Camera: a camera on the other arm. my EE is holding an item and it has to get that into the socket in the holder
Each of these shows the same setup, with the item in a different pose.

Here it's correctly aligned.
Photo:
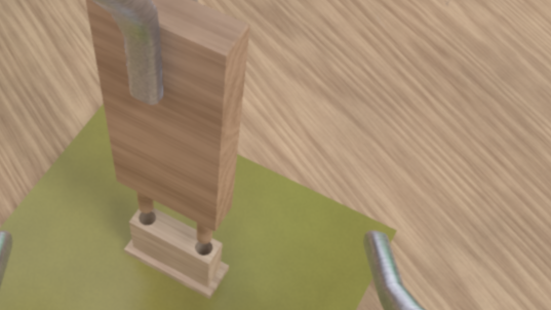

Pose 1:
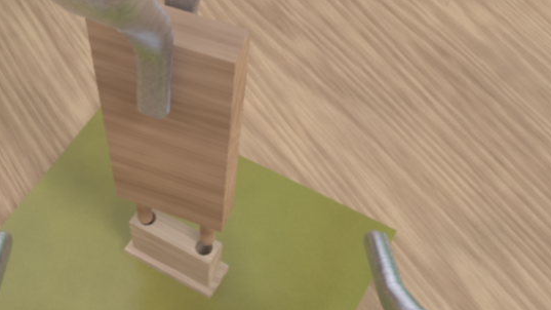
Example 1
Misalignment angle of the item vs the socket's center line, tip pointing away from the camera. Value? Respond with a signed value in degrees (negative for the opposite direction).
0
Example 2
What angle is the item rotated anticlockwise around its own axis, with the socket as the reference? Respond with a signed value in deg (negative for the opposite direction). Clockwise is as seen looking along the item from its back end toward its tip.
9
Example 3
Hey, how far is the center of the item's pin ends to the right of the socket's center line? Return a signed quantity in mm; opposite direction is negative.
0.2
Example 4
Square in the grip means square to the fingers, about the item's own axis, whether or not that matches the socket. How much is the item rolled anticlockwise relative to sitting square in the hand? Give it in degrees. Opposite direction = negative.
0
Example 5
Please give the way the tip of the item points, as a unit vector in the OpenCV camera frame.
[0.00, 0.48, 0.88]
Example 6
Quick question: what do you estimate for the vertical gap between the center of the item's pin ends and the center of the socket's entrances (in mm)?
1.8 mm

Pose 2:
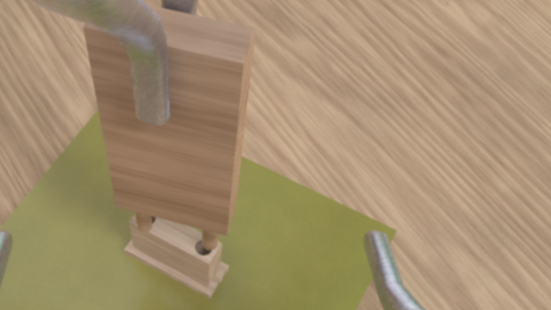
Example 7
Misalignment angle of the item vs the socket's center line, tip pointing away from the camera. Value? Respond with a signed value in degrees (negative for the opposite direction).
0
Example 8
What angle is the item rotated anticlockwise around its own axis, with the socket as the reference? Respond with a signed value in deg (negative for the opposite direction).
14
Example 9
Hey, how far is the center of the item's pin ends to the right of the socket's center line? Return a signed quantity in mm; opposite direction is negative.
0.5
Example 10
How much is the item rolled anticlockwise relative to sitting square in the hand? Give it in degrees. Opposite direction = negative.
6
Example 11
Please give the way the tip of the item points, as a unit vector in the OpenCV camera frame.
[0.00, 0.48, 0.88]
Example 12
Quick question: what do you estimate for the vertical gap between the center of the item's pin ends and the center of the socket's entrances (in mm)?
4.5 mm

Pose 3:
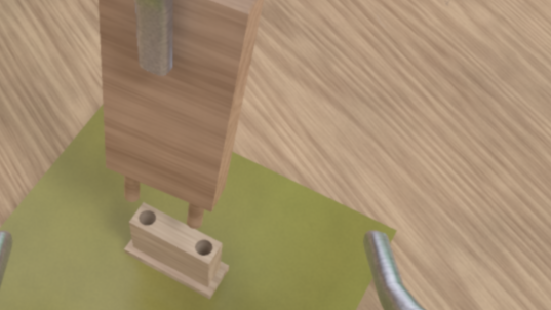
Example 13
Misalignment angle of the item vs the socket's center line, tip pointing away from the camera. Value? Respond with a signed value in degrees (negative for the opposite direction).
-2
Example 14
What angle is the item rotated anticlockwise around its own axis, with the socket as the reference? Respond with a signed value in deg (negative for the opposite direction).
6
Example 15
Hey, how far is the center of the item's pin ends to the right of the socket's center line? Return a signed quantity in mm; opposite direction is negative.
-3.2
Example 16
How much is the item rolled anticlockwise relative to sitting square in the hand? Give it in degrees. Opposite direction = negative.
1
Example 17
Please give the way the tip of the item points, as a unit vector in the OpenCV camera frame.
[-0.07, 0.52, 0.85]
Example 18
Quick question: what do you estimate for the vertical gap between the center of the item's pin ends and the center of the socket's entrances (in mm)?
9.7 mm

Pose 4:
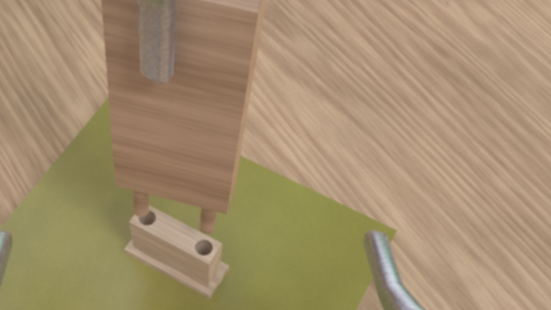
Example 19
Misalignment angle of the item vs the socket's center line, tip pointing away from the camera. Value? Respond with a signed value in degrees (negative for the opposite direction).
-4
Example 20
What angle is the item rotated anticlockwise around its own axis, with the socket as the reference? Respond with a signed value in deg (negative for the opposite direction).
15
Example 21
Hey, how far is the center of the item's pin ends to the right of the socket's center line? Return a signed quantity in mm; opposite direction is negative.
-0.3
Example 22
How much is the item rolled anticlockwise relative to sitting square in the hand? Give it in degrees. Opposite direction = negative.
15
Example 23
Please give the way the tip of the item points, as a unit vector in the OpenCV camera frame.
[-0.04, 0.54, 0.84]
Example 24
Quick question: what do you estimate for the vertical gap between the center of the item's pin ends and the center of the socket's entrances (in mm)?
7.2 mm

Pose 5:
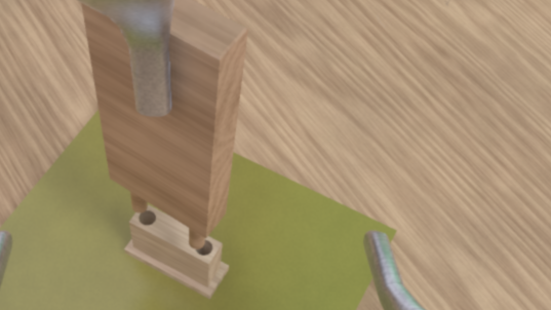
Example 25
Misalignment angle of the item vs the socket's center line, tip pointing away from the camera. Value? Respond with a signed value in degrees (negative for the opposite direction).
1
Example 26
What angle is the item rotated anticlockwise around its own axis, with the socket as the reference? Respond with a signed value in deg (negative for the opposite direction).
-4
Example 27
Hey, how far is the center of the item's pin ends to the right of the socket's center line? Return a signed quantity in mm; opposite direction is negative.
-2.0
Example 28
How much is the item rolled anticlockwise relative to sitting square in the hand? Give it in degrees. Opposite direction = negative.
-31
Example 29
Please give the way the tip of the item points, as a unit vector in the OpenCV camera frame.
[-0.01, 0.47, 0.88]
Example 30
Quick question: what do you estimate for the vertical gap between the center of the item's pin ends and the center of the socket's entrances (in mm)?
10.6 mm

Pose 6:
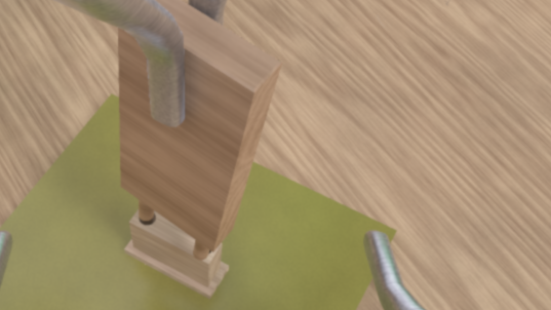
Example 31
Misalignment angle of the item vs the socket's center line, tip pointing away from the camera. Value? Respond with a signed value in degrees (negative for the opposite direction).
2
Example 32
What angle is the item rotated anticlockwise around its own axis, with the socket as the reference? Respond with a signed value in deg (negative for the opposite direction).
-6
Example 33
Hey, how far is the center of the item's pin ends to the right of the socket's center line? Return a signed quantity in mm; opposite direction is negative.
-0.7
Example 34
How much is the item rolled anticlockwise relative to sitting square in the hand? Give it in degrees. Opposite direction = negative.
-6
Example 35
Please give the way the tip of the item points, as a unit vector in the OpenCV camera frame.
[-0.08, 0.45, 0.89]
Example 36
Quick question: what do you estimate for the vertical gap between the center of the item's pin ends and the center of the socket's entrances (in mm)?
6.4 mm

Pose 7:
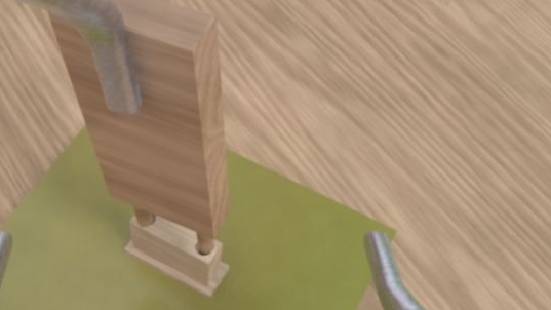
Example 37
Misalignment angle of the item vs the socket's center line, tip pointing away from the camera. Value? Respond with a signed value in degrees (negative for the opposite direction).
-2
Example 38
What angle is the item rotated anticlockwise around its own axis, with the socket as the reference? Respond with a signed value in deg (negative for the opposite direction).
3
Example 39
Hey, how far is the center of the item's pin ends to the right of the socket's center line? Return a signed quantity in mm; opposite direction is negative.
0.0
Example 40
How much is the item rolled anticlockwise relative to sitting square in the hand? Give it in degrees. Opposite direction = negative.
-9
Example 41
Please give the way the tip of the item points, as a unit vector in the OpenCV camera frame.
[0.09, 0.50, 0.86]
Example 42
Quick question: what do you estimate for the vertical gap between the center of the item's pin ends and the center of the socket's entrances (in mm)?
9.8 mm
